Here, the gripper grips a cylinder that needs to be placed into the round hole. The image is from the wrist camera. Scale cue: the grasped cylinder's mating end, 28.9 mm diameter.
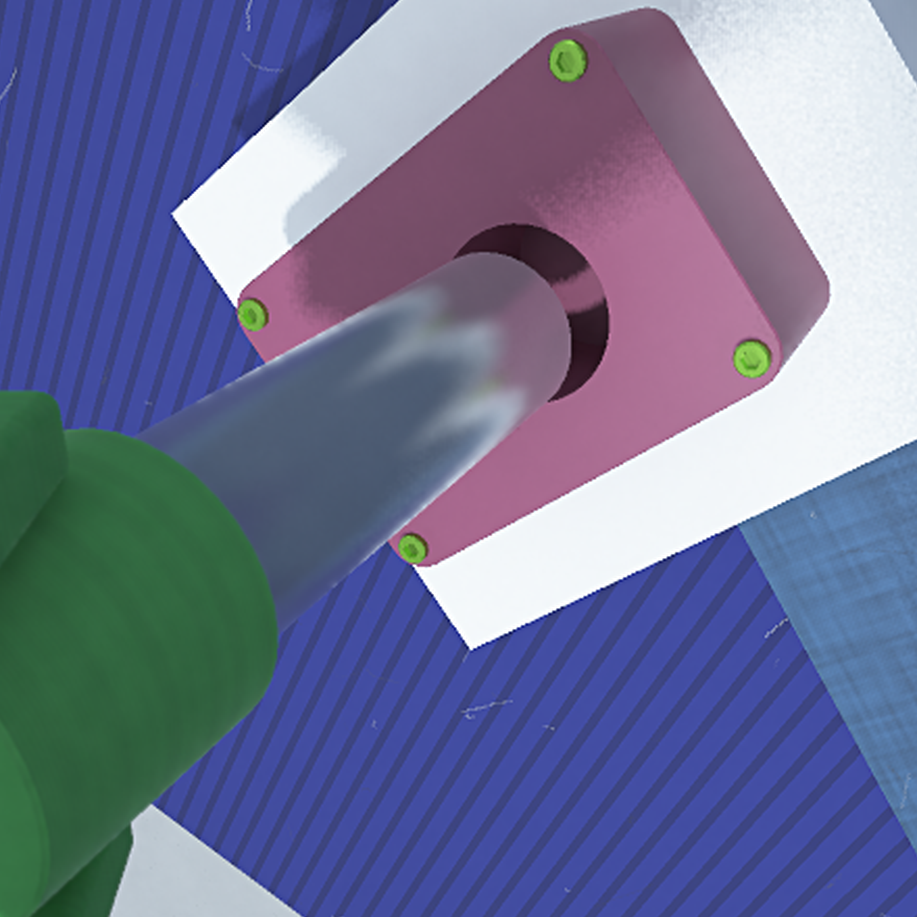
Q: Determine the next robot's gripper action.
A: It's lined up and straight, so guide it straight in.
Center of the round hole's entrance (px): x=523, y=316
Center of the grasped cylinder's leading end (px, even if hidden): x=497, y=333
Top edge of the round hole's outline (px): x=524, y=224
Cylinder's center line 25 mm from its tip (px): x=431, y=379
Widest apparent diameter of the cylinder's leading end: 145 px
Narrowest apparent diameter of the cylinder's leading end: 125 px
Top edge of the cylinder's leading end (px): x=498, y=261
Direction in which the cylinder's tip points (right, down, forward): [0.42, -0.43, 0.80]
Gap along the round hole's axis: 12.7 mm
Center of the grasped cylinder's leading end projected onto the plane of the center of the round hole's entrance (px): x=526, y=313
